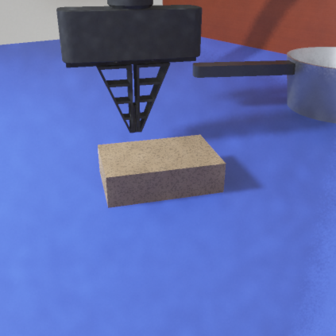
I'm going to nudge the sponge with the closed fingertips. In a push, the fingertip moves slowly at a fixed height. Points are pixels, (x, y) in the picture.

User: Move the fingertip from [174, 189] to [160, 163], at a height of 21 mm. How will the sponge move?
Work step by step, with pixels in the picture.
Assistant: In the picture, it goes mostly up.
The center of mass is at [158, 167]. Projected to the push's height, it's at [158, 160].
The push's line passes through the center of mass.
Pushing up, through the center of mass, slides it with almost no turn.
Answer: It slides along with almost no turn.
